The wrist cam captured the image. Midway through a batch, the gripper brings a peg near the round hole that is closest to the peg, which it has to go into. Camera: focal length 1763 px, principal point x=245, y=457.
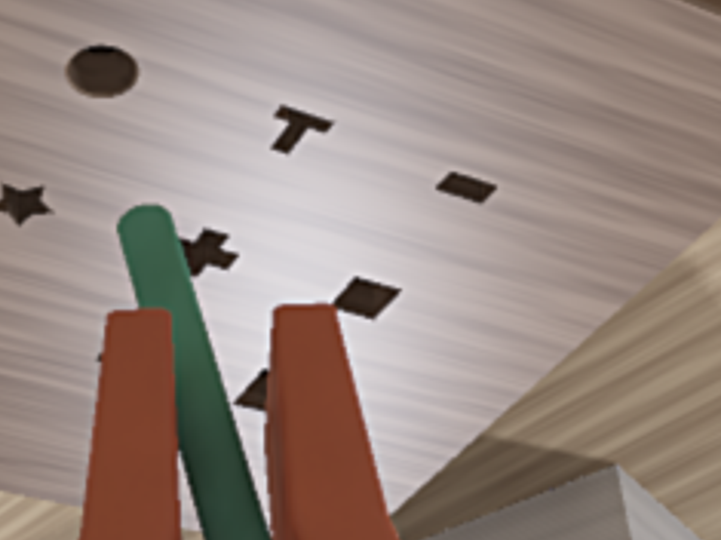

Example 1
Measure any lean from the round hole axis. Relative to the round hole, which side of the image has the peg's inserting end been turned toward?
Left
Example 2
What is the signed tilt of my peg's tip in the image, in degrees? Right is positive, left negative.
-10.1°
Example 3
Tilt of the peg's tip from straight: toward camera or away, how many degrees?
Away, 5.4°
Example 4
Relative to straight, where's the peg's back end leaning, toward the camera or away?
It's leaning toward the camera.
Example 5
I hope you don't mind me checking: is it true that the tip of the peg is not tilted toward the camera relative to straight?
Yes
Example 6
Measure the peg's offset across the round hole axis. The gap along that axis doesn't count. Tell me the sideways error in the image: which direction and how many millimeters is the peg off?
Right, 3.0 mm
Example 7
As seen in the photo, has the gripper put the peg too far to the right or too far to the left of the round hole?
It has put it too far to the right.
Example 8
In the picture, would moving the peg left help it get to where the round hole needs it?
Yes
